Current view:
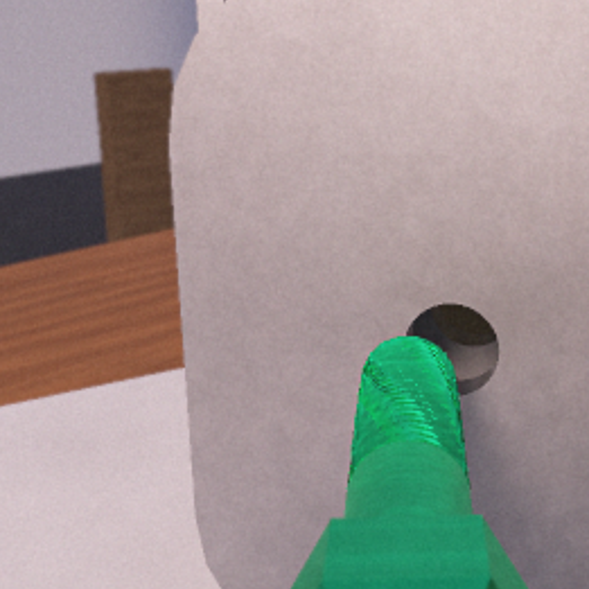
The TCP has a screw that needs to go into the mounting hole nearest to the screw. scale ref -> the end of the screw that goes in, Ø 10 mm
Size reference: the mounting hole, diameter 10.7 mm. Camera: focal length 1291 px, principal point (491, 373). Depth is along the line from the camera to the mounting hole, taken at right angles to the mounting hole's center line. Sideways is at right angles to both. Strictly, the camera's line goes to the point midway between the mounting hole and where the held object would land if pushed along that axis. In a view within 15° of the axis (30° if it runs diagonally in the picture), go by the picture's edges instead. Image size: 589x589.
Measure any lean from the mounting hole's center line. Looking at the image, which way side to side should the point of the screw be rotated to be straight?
Right

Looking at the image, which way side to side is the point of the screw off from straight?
Left

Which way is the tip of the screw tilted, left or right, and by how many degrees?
Left, 8 degrees

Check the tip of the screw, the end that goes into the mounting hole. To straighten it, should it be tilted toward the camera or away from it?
Toward the camera

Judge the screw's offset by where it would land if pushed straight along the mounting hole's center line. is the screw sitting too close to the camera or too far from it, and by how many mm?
too far from the camera, 1.5 mm

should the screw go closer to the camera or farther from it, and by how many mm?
closer to the camera, 1.5 mm

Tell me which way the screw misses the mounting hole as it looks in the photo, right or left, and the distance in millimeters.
Left, 2.6 millimeters

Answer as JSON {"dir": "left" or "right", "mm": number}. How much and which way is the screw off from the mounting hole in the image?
{"dir": "left", "mm": 2.6}

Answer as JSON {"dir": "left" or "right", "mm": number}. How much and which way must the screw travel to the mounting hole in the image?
{"dir": "right", "mm": 2.6}
